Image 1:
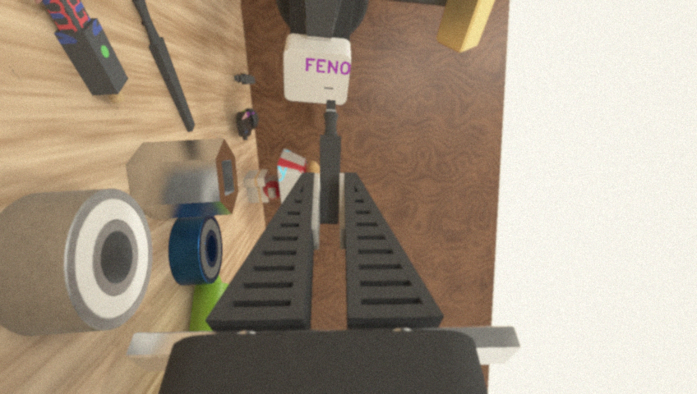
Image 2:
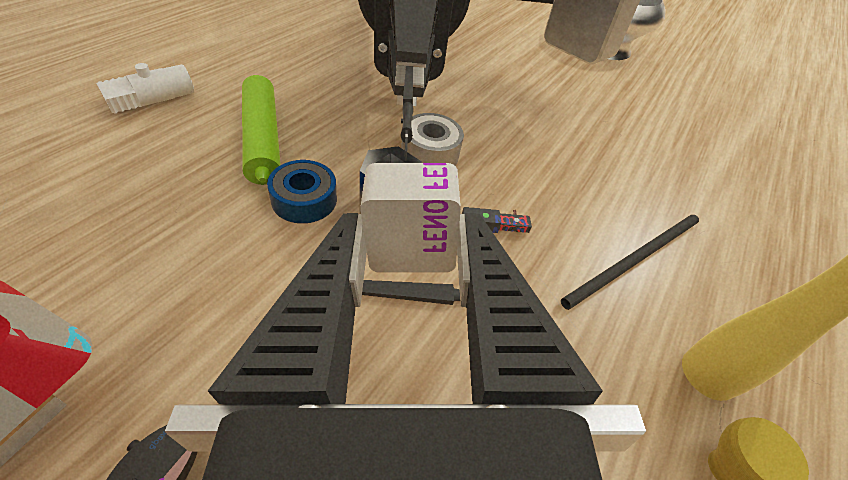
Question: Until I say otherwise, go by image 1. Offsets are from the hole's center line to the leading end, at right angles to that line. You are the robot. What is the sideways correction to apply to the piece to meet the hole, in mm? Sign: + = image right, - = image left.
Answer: -1.4 mm
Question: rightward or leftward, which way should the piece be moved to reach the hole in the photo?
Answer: leftward
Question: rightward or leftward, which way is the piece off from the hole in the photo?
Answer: rightward
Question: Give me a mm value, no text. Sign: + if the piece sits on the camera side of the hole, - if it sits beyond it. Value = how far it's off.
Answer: 2.2
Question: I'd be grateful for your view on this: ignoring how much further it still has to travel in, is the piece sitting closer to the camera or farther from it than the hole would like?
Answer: closer
